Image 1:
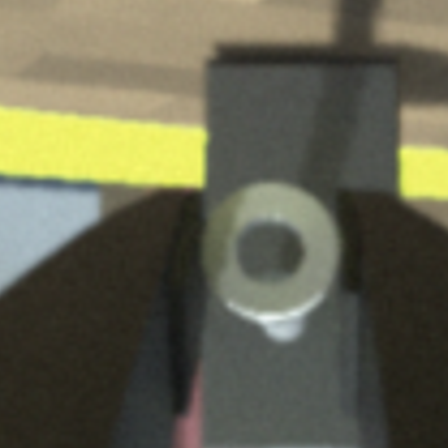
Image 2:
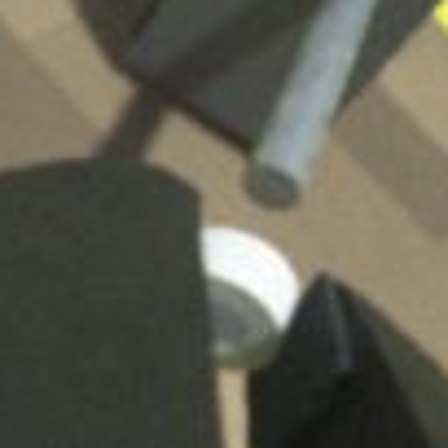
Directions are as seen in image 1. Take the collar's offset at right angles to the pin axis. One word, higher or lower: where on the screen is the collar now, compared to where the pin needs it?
higher
